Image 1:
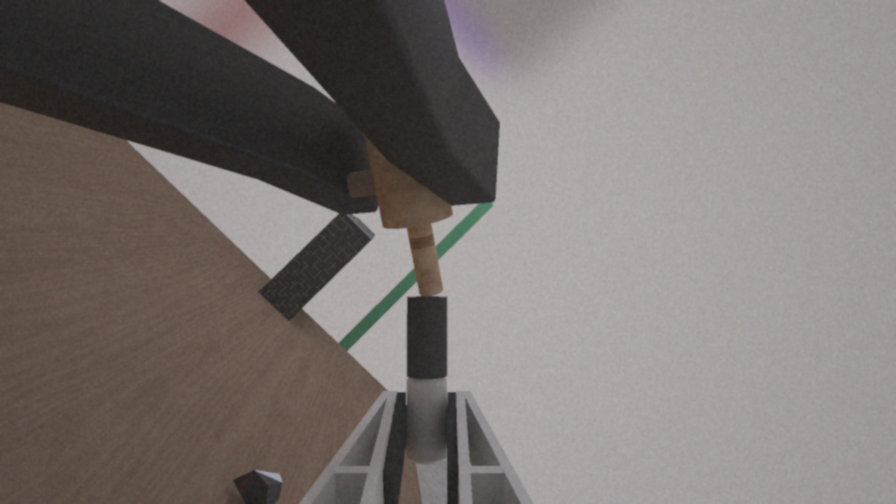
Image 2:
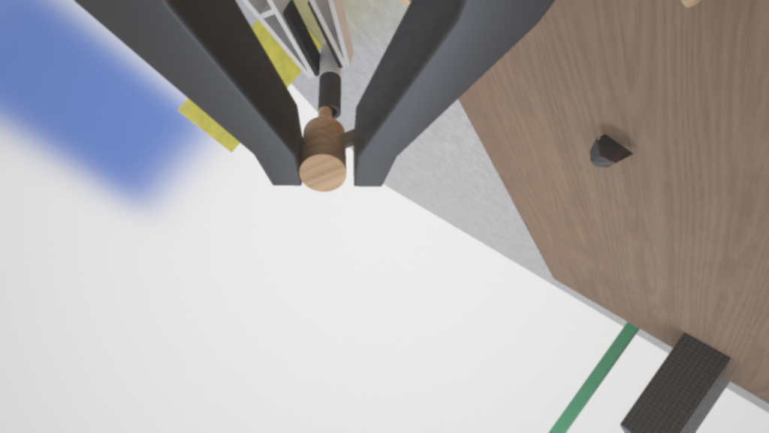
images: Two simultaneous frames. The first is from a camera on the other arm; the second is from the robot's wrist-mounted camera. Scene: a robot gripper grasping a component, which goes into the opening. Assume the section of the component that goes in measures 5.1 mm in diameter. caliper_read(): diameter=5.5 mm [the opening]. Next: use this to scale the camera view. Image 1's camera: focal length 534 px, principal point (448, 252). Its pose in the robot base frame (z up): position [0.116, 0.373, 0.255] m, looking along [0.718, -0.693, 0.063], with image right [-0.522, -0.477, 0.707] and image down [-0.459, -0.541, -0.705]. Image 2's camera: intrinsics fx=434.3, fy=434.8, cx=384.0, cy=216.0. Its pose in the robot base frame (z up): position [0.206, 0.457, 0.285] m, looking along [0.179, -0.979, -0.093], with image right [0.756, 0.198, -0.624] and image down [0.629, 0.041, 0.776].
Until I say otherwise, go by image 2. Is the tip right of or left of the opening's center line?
Left
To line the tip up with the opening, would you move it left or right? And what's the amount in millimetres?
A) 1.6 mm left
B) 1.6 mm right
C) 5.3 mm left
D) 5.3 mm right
B
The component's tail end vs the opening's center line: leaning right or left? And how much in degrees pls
0 deg
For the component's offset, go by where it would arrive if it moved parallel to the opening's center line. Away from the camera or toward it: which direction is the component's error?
Toward the camera.
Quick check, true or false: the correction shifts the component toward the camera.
False
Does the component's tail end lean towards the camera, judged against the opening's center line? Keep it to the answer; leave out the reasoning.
Yes
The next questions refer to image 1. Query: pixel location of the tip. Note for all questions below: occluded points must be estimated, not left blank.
(431, 292)
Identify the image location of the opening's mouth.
(427, 296)
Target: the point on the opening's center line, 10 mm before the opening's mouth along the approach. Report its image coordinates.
(427, 249)
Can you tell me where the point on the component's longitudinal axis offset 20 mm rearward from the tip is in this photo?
(413, 198)
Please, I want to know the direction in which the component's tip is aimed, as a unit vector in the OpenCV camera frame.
[0.17, 0.96, 0.24]
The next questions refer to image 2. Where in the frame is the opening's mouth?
(329, 112)
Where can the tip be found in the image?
(325, 112)
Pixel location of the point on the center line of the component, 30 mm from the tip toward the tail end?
(323, 158)
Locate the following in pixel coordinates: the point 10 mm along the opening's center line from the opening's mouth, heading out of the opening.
(328, 133)
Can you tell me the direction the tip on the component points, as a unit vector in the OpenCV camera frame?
[-0.08, -0.68, 0.73]
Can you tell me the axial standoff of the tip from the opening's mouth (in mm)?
0.9 mm
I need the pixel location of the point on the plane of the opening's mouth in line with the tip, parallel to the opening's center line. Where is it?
(325, 110)
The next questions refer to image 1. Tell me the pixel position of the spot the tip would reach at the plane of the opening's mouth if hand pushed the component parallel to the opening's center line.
(431, 296)
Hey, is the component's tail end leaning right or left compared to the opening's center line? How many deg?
Left, 10 deg
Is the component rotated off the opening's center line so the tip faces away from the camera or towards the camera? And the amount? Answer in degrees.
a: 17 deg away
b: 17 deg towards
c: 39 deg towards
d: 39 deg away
a
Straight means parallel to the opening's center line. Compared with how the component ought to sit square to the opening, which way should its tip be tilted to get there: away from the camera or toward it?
Toward it
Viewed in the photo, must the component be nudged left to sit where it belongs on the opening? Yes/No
Yes
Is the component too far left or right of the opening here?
right
